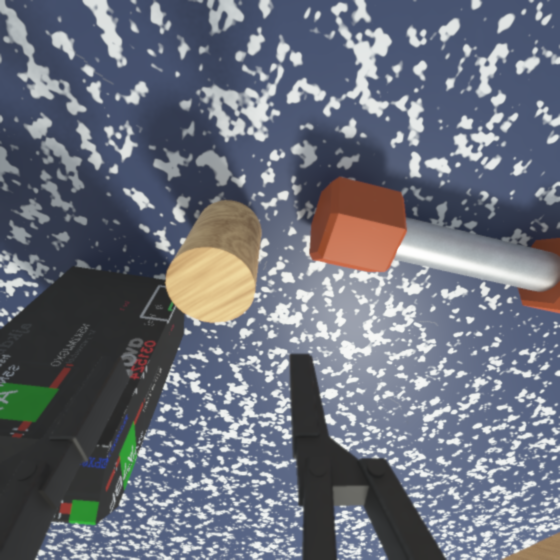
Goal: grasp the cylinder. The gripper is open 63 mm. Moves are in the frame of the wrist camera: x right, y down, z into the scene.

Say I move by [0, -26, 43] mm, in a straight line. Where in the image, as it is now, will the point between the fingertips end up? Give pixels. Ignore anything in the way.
[225, 293]

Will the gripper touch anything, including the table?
No.

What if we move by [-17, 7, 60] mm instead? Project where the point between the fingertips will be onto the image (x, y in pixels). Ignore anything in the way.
[201, 350]

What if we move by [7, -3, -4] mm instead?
[224, 361]

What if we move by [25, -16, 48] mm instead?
[273, 312]

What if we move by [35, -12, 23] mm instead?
[296, 326]
